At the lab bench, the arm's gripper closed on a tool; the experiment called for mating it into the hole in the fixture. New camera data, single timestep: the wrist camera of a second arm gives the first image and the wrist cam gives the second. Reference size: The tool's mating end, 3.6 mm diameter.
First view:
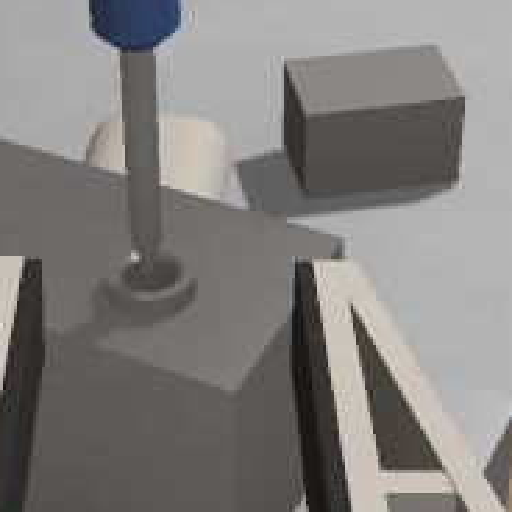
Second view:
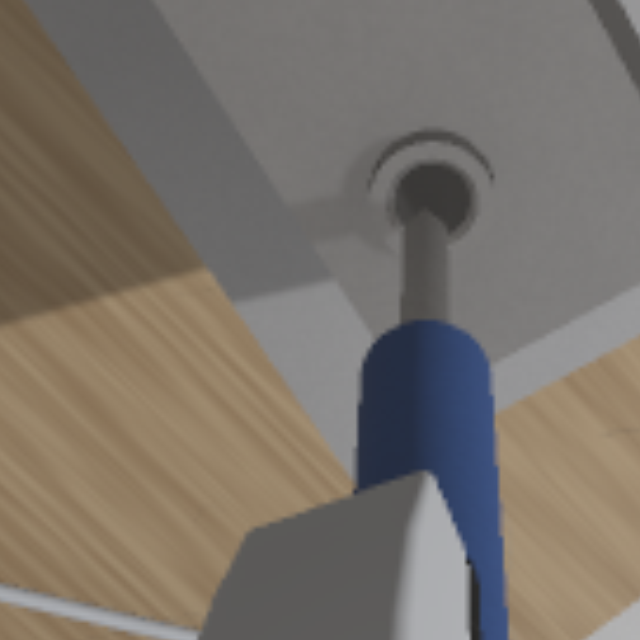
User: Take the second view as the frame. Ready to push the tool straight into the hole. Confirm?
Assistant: Yes. It's lined up and straight, so guide it straight in.
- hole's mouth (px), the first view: (149, 270)
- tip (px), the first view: (148, 274)
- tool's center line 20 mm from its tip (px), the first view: (140, 124)
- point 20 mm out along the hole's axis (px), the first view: (142, 121)
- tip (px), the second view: (424, 212)
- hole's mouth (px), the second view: (432, 203)
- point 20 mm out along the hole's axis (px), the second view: (433, 301)
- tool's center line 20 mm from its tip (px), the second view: (425, 310)
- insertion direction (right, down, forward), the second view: [0.00, -0.56, 0.83]
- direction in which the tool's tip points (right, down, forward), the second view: [0.00, -0.56, 0.83]
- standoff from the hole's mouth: 0.0002 m
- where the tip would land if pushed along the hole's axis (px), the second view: (424, 211)
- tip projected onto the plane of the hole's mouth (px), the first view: (148, 275)
